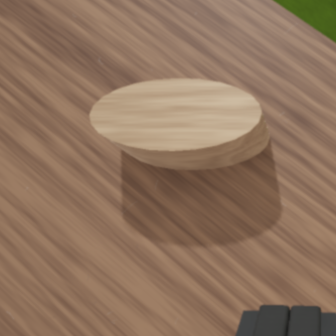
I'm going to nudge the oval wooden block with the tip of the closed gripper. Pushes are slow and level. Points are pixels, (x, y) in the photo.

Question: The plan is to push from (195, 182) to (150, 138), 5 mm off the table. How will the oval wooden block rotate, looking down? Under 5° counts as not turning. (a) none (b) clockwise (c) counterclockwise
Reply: b
